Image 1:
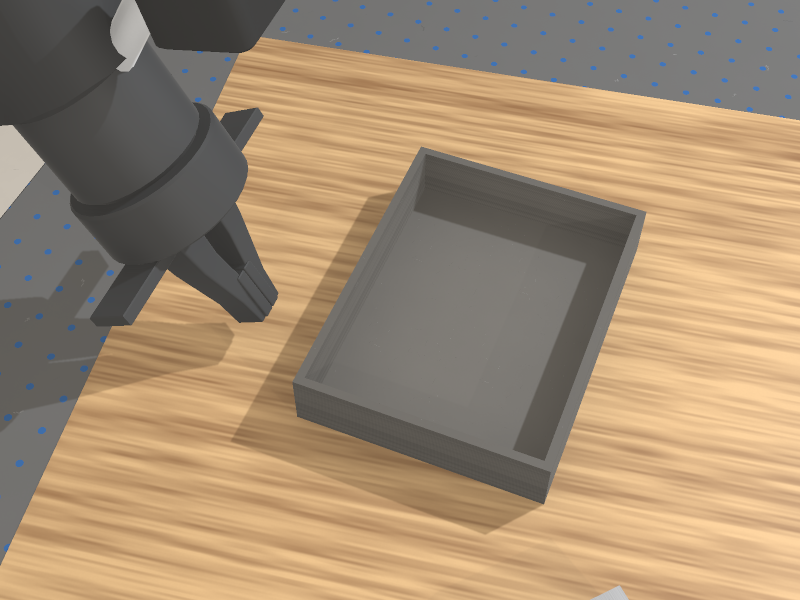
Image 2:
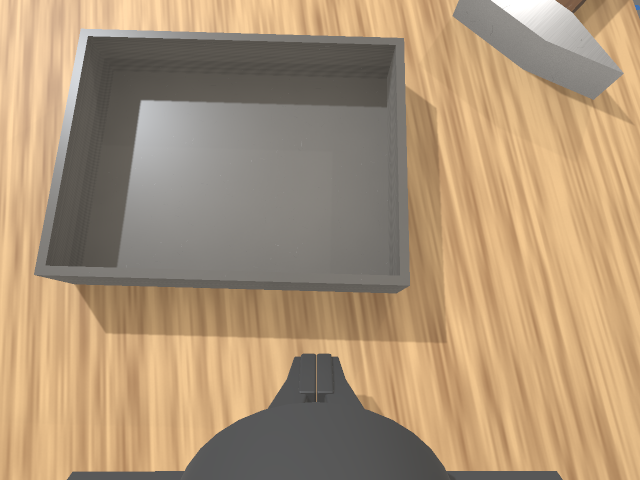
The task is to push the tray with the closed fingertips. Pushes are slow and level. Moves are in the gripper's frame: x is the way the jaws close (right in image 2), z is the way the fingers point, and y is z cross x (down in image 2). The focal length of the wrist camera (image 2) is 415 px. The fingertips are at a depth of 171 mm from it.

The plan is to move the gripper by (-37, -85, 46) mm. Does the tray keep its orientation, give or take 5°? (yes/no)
yes

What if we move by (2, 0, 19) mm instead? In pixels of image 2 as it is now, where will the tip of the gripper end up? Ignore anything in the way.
(320, 349)
